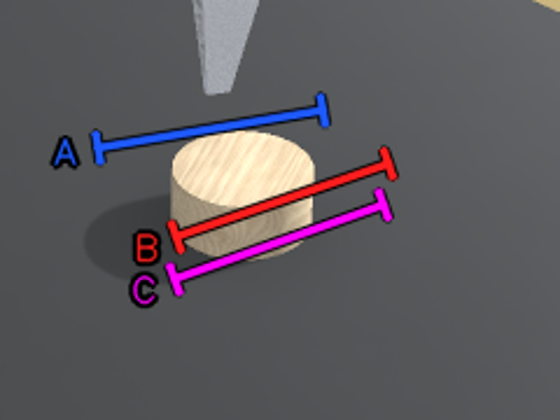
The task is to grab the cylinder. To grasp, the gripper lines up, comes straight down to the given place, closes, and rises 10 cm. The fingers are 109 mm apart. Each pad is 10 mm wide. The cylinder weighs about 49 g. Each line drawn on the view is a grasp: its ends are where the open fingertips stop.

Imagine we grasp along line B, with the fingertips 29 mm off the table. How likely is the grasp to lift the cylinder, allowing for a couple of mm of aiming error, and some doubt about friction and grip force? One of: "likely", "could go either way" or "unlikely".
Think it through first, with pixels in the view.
Open fingertips: (176, 236) and (388, 163)
Way in: clear.
Between the pads: nothing. They close 2 mm short of it.
Answer: unlikely
